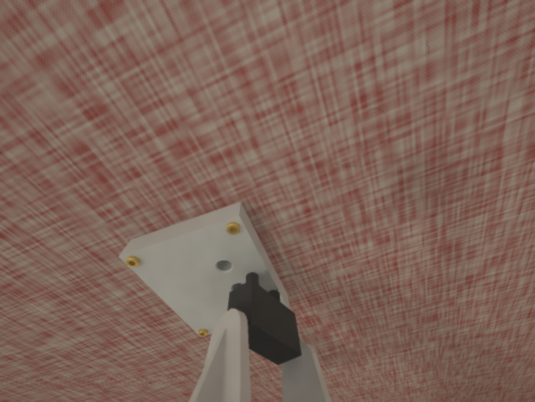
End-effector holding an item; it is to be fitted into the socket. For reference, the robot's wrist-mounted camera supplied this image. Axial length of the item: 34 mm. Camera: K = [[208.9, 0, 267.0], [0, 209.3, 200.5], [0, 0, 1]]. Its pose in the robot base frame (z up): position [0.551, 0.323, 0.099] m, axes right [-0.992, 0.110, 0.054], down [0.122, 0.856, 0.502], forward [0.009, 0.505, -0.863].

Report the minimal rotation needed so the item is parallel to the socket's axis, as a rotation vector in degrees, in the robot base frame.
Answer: [0, 0, 0]
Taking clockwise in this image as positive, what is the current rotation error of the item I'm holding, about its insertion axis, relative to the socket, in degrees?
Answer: -18°
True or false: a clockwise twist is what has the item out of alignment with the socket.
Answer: False
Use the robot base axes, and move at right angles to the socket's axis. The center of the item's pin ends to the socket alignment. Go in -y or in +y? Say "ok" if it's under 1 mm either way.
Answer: -y
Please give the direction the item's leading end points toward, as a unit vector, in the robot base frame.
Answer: [0.00, 0.00, -1.00]
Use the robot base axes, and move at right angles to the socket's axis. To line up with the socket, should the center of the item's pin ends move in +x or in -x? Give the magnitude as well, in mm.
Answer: +x, 17.7 mm
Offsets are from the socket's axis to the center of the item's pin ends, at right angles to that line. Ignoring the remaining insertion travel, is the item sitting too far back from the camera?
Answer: Yes.
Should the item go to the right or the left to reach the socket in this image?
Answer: The left
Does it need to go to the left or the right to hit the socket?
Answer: left
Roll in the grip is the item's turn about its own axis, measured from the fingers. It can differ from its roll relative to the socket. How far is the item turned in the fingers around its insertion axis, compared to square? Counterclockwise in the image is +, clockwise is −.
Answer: -9°
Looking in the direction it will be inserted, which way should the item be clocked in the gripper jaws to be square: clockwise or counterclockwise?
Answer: Counterclockwise
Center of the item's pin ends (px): [263, 284]
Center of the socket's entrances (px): [231, 278]
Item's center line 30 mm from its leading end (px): [265, 337]
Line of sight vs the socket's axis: 50 deg
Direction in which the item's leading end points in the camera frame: [-0.05, -0.50, 0.86]
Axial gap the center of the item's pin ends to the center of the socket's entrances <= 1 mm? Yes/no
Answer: Yes
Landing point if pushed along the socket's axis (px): [263, 283]
